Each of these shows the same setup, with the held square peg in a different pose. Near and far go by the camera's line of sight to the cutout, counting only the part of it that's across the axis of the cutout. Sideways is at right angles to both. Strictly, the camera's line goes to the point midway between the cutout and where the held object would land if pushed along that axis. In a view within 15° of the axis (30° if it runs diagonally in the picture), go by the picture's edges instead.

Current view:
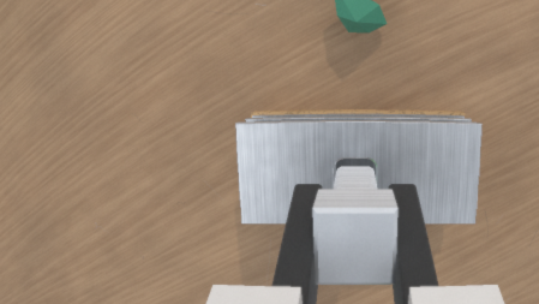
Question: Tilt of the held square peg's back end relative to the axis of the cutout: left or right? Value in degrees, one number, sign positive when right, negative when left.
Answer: 0

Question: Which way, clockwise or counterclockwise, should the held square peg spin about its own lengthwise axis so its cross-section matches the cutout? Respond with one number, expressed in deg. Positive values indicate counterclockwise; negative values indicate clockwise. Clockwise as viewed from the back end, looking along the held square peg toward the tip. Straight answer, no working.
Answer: 0

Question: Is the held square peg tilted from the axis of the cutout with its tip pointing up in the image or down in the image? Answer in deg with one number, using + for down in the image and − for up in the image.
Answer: 0
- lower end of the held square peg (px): (355, 184)
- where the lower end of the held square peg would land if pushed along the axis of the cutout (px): (355, 179)

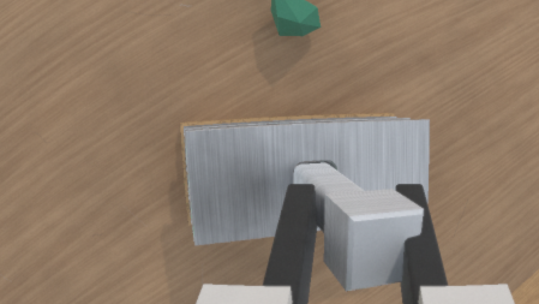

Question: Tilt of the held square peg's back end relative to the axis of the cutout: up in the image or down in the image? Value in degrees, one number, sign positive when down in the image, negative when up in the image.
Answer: 5

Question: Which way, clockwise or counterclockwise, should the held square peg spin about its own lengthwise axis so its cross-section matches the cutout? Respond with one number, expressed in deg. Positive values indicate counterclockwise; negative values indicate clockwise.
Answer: 1

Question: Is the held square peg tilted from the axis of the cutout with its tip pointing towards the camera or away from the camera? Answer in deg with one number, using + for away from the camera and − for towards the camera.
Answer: -3
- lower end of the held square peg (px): (312, 182)
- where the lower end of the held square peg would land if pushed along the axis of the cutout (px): (310, 181)

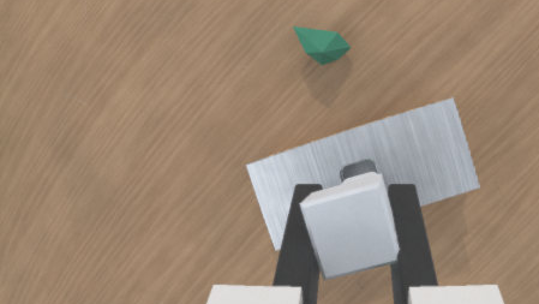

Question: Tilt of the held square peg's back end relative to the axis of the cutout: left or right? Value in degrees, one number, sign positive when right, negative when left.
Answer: -2

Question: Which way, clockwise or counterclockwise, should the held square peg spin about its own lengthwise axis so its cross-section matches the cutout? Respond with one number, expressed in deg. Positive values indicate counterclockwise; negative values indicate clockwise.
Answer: 2

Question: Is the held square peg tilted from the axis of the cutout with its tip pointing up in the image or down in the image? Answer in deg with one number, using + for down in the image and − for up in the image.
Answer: -1
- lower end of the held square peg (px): (364, 193)
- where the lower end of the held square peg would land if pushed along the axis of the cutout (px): (365, 184)

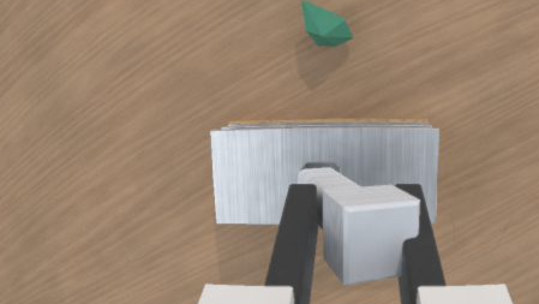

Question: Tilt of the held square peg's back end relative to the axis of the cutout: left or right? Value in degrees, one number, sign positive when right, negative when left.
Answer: 19

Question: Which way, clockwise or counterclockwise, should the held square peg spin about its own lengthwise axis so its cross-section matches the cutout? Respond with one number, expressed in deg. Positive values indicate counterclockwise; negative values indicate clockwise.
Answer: 0

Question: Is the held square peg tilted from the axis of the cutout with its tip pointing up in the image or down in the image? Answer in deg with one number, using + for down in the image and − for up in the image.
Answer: -1
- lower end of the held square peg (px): (316, 187)
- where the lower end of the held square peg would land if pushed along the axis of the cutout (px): (320, 175)

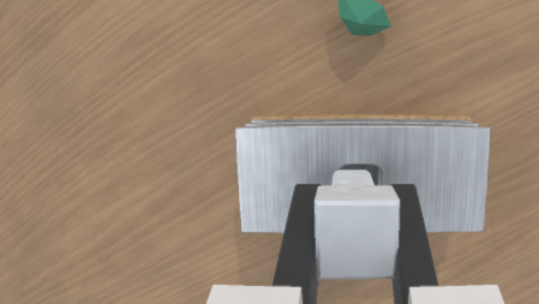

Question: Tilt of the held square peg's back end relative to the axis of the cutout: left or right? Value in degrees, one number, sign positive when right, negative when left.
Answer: 1

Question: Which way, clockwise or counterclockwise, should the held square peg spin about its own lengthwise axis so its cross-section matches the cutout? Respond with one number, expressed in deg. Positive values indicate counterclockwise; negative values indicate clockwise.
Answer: 0

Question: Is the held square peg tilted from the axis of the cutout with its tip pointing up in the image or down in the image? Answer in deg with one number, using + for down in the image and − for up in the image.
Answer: 2
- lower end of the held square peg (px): (351, 188)
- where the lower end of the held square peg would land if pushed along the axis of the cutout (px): (351, 187)

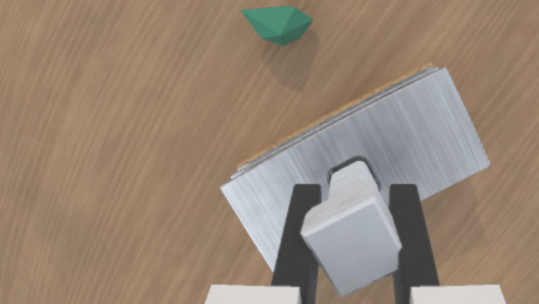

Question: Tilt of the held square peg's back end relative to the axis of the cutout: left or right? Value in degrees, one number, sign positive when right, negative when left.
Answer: 0

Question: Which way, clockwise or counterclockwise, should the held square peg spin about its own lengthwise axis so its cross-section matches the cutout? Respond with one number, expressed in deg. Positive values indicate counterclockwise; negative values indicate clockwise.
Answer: 0

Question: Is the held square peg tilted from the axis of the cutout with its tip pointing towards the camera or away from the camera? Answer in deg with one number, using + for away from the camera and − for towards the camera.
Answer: 0
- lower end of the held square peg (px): (354, 183)
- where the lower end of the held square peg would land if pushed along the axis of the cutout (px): (354, 183)

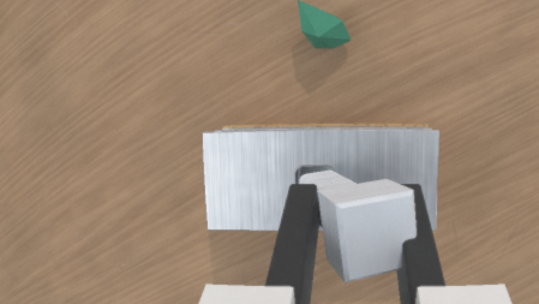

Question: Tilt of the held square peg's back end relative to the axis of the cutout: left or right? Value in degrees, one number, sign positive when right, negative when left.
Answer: 18

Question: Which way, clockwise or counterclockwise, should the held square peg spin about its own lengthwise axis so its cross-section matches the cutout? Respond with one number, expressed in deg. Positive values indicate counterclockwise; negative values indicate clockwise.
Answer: -6

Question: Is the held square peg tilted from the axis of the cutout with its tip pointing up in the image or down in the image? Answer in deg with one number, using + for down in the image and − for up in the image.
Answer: 0
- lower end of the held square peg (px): (319, 190)
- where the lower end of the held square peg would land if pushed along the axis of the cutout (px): (322, 184)

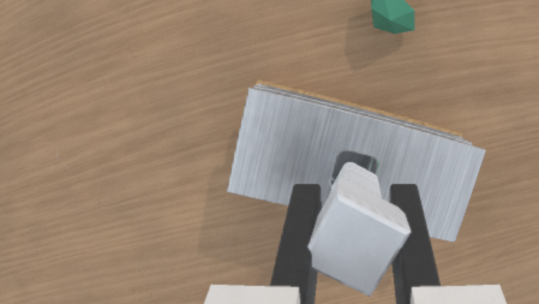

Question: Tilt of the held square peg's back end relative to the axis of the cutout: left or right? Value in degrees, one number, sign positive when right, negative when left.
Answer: -5

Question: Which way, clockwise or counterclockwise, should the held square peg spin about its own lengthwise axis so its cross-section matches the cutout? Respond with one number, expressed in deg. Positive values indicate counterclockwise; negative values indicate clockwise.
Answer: 13

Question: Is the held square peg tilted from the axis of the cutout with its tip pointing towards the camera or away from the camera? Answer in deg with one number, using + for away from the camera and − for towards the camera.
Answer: 4
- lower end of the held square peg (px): (354, 184)
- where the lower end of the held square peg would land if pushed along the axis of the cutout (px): (352, 179)
